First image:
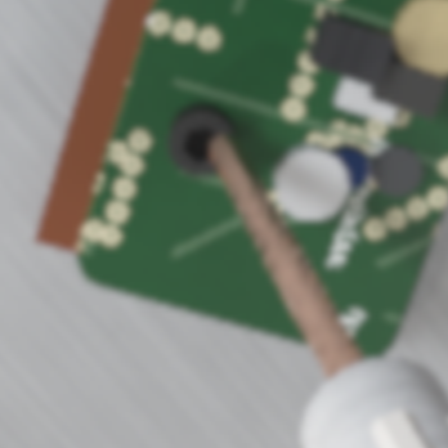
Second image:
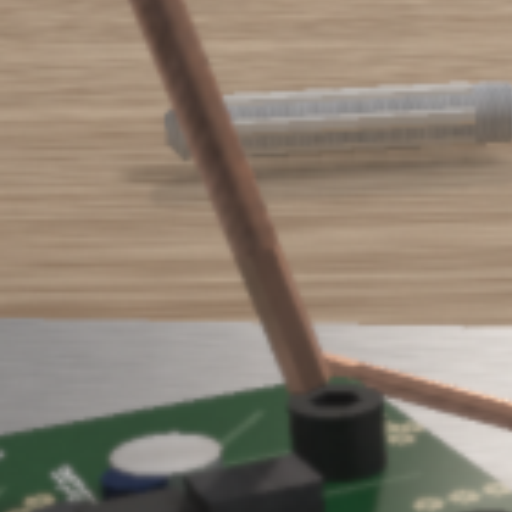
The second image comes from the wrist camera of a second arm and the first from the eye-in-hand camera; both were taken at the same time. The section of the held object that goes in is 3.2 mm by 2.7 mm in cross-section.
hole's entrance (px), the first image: (201, 145)
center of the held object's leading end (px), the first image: (223, 147)
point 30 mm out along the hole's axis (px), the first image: (197, 234)
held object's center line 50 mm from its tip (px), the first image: (384, 437)
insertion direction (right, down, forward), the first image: [-0.16, -0.44, 0.88]
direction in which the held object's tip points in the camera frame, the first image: [-0.36, -0.58, 0.73]
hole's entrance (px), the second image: (335, 399)
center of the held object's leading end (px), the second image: (311, 386)
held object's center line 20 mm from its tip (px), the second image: (196, 99)
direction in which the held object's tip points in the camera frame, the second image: [0.31, 0.85, 0.44]
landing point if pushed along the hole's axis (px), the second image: (312, 408)
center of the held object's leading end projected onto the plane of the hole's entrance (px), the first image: (223, 143)

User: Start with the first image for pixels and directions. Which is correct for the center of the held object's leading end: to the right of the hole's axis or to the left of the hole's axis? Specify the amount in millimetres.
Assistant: right, 2.2 mm

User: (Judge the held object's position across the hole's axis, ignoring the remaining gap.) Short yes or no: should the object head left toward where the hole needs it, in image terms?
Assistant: Yes

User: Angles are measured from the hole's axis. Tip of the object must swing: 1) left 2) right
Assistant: 2

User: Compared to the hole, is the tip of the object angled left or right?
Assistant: Left.

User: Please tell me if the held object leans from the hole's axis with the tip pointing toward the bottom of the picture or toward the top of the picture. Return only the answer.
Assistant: up

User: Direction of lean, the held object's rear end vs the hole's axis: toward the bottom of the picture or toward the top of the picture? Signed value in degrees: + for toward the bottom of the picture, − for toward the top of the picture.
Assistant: 11.6
